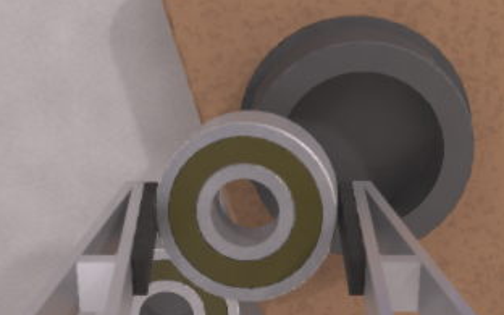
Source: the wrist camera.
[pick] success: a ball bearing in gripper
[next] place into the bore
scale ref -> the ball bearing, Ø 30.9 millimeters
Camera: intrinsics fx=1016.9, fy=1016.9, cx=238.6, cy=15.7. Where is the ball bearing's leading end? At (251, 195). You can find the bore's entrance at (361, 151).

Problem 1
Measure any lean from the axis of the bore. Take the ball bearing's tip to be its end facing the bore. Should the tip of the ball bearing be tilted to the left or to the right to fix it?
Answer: The tip should be tilted to the left.
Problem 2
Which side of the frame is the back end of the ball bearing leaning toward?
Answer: Left
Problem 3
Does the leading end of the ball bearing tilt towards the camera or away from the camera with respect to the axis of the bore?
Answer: Away
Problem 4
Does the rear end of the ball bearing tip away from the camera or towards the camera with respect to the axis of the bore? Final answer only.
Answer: Towards
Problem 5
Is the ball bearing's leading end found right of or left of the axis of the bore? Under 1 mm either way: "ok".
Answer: Left
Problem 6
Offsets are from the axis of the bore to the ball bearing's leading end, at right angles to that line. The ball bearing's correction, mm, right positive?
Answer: 21.3 mm
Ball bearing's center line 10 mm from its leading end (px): (245, 211)
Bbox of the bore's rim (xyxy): [279, 72, 443, 228]
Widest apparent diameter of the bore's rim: 165 px
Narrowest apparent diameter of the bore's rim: 156 px
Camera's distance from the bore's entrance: 19.5 cm
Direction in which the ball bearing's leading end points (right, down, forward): [0.11, -0.08, 0.99]
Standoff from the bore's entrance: 11.7 mm
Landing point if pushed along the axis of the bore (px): (251, 173)
